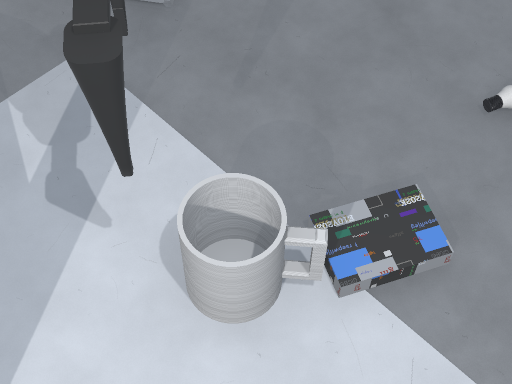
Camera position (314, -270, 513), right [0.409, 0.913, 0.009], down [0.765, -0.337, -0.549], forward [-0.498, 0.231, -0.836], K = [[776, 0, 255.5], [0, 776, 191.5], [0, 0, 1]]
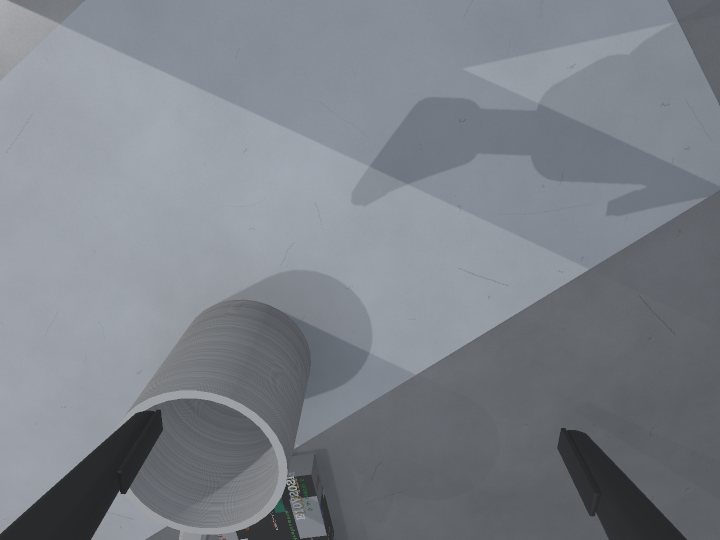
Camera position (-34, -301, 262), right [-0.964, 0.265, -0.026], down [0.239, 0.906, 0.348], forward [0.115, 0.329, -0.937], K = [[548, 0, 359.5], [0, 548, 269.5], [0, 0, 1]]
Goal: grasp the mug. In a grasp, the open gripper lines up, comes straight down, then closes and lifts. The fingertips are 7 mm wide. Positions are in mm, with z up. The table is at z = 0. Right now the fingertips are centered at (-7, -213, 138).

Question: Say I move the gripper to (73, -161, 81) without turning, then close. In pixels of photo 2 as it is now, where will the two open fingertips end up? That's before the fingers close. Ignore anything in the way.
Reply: (82, 477) and (340, 489)

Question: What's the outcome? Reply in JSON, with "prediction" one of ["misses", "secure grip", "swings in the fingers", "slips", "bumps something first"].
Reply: {"prediction": "secure grip"}

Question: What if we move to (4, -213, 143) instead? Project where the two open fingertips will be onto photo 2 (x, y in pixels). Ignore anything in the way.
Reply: (119, 439) and (525, 457)

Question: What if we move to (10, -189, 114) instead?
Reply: (169, 444) and (495, 459)

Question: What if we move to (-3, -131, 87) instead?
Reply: (275, 510) and (539, 523)

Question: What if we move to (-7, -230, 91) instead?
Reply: (192, 295) and (508, 308)
